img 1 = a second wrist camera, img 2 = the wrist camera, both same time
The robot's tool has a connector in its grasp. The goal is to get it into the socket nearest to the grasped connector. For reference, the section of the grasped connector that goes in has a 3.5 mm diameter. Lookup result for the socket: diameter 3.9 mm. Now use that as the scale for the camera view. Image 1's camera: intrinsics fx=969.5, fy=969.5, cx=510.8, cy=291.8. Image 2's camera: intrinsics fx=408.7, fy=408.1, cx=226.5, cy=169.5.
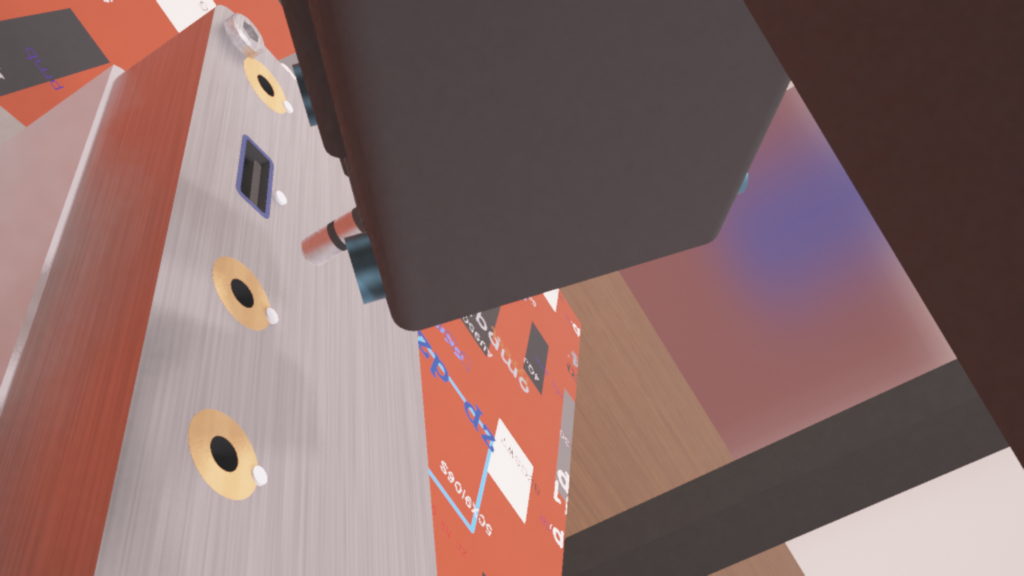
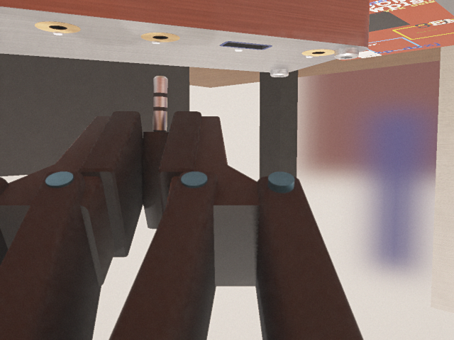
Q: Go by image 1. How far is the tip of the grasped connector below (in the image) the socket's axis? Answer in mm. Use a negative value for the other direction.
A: 0.1
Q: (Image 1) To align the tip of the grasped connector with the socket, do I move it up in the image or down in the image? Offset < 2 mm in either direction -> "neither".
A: neither
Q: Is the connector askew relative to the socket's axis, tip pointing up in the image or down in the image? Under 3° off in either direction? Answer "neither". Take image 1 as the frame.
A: neither
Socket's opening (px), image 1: x=242, y=293
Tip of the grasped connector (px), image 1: x=308, y=254
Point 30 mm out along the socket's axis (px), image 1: x=456, y=164
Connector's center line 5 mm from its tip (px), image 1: x=342, y=233
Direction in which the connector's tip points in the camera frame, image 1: [-0.84, 0.45, 0.31]
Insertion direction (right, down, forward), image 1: [-0.84, 0.46, 0.27]
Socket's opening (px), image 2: x=160, y=37
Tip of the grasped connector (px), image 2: x=160, y=76
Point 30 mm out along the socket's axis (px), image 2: x=162, y=157
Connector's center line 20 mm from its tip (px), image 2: x=159, y=156
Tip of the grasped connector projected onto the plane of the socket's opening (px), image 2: x=160, y=37
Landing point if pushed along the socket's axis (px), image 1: x=242, y=293
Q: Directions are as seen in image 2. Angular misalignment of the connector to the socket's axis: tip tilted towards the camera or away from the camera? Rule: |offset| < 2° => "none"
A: none
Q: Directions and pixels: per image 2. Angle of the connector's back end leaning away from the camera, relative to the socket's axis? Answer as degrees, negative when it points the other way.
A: -1.5
